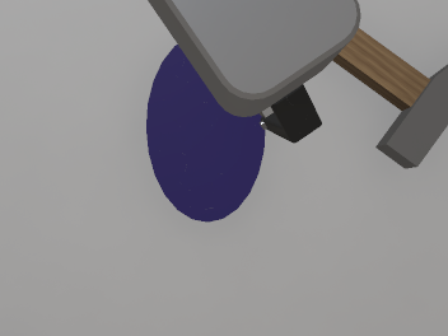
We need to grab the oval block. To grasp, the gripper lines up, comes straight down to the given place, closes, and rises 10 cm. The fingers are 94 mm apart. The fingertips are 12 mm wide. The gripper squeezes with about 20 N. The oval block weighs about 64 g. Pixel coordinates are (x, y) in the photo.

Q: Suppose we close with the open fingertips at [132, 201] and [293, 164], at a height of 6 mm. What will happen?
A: It's held firmly, and lifts cleanly.
